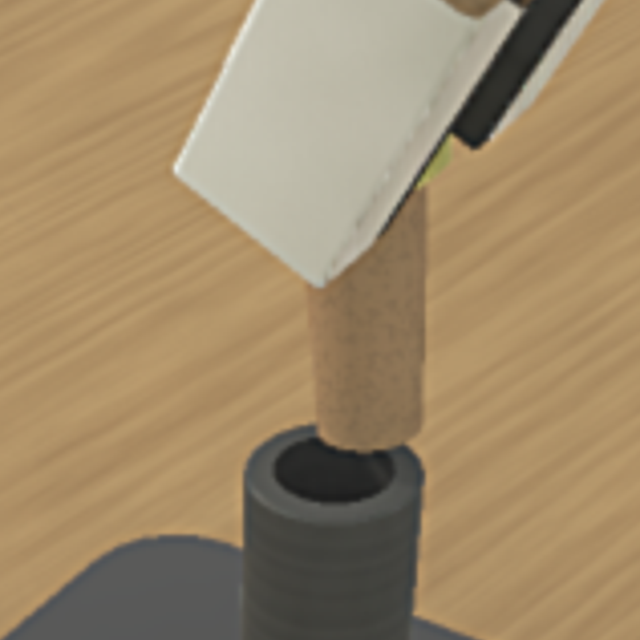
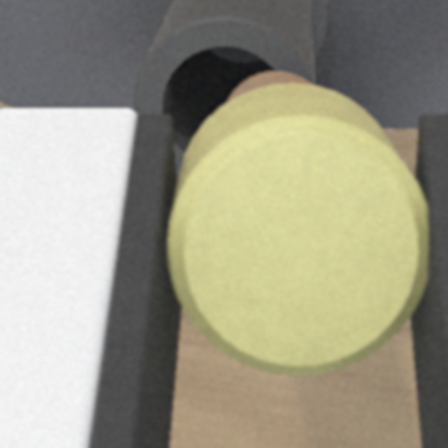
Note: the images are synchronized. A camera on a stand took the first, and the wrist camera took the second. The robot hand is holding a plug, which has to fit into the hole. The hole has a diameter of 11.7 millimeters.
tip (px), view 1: (369, 426)
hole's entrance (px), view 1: (333, 469)
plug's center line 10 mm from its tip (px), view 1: (366, 332)
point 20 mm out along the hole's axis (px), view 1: (342, 288)
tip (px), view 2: (276, 125)
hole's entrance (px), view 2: (224, 106)
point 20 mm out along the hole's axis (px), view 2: (210, 179)
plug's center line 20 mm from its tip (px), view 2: (286, 173)
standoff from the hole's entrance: 3 mm
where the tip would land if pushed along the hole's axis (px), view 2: (276, 117)
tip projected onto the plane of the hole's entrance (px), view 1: (368, 447)
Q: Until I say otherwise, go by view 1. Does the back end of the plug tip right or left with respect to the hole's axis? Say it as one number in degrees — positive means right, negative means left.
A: -4
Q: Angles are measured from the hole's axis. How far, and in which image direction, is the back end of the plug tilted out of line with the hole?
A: 4° to the left
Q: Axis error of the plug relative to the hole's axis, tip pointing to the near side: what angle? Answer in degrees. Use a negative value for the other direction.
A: 6
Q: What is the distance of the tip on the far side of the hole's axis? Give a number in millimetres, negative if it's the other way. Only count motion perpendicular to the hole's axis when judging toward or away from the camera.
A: 4
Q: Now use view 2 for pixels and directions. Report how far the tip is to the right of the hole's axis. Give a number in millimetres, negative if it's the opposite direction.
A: 5
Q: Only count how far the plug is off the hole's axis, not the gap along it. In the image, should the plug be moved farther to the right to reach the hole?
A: No
